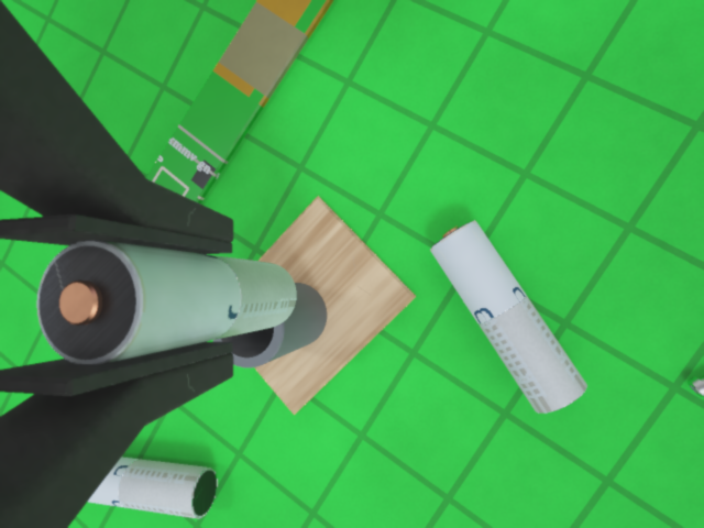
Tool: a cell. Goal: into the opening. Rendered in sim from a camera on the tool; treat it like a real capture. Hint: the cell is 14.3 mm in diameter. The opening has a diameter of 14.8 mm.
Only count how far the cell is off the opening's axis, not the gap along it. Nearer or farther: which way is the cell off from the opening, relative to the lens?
Nearer
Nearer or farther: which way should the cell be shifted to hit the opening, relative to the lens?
Farther
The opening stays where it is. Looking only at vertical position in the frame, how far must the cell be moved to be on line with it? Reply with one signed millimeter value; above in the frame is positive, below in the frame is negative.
-6.4 mm
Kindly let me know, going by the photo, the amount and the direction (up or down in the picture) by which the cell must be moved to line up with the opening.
Down, 6.4 mm
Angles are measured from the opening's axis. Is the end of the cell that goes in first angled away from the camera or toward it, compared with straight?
away
